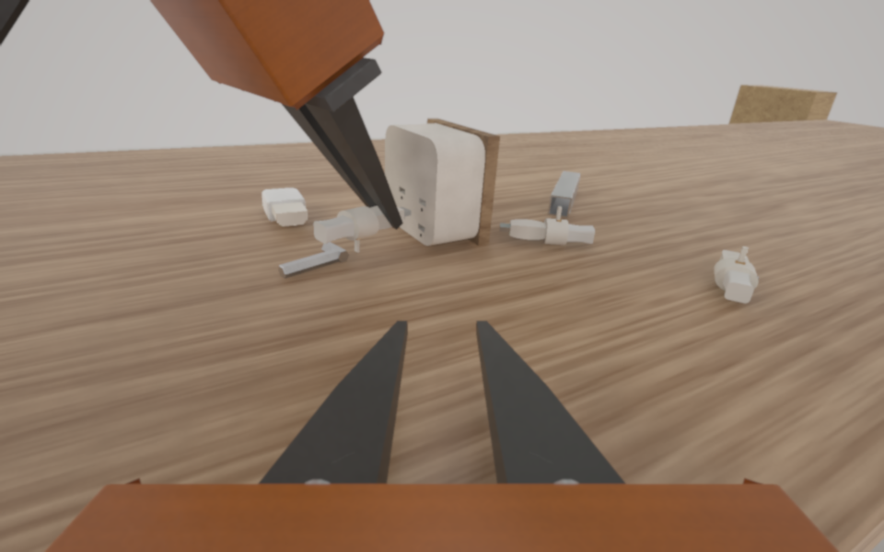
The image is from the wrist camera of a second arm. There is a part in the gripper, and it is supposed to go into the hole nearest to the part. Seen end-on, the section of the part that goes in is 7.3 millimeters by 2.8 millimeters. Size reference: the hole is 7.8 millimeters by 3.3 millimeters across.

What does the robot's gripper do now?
Tilt the part's back end 5° up in the image and 14° away from the camera, pivoting on its tip. Move the part 0.004 m up in the image and 0.001 m towards the camera. Then guide it straight in.
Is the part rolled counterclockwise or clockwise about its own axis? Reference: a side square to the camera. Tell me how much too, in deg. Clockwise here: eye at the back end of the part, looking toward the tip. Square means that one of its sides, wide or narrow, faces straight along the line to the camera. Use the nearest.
Can't tell exactly from this view: somewhere between 52° clockwise and 17° clockwise. A closer look or another angle would help.
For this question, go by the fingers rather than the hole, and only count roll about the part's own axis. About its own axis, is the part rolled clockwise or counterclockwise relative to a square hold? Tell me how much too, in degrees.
Can't tell exactly from this view: probably between 7° clockwise and 29° counterclockwise. A closer look or another angle would help.
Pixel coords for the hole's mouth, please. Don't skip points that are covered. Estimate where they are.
(422,202)
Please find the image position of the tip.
(406,210)
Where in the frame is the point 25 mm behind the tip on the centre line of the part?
(371,219)
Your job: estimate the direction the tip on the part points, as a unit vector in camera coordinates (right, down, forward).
[0.70, -0.28, 0.66]
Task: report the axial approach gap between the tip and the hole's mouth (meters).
0.010
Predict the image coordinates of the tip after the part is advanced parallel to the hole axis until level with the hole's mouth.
(422,208)
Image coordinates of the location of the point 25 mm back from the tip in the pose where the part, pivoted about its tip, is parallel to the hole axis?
(364,216)
